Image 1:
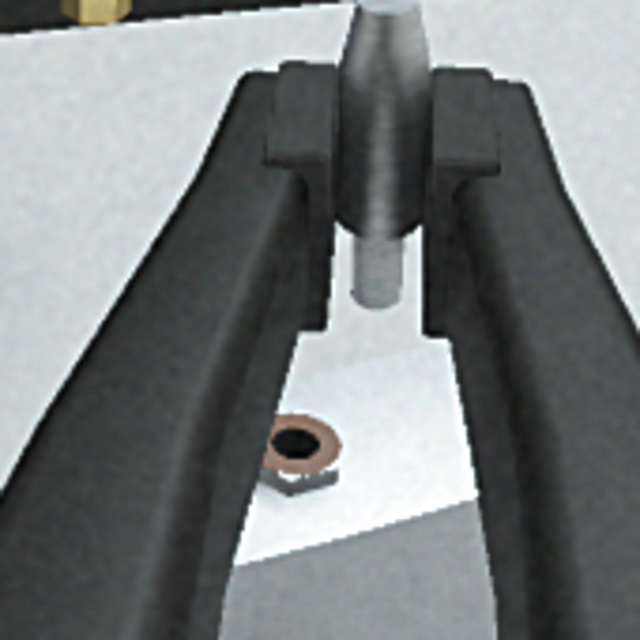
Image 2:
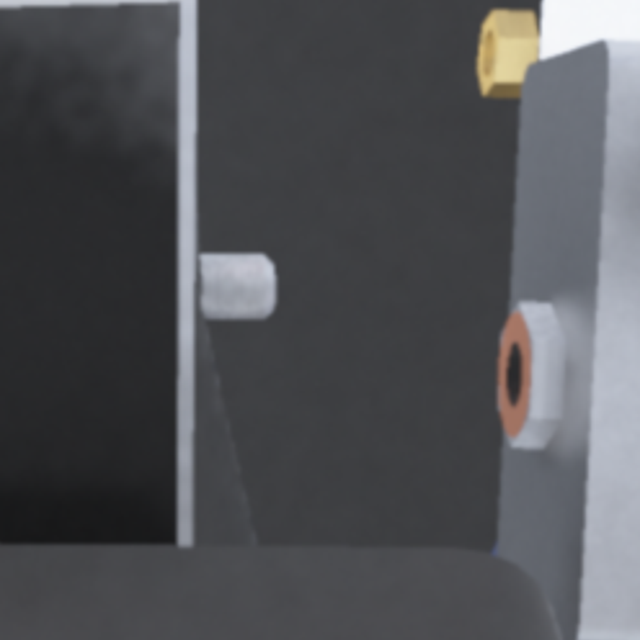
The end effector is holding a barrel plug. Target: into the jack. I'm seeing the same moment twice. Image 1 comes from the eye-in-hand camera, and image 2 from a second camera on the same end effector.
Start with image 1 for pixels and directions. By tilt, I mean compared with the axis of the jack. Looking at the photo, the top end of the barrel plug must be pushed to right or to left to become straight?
right
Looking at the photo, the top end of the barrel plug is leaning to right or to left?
left
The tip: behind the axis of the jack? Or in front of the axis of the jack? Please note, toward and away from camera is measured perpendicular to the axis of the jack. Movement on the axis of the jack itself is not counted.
Behind
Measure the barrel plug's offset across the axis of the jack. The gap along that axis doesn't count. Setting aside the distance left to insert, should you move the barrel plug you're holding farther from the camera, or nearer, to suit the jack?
Nearer
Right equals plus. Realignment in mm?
-7.1 mm
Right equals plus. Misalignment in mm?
7.1 mm
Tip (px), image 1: x=375, y=300
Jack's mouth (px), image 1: x=295, y=443
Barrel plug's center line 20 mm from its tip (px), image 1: x=382, y=142
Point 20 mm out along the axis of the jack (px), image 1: x=309, y=307
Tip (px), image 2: x=272, y=286
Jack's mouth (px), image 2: x=514, y=374
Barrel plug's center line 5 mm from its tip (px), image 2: x=213, y=286
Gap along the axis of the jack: 21.3 mm
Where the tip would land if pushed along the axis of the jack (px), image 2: x=527, y=299
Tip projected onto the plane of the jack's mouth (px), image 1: x=356, y=445
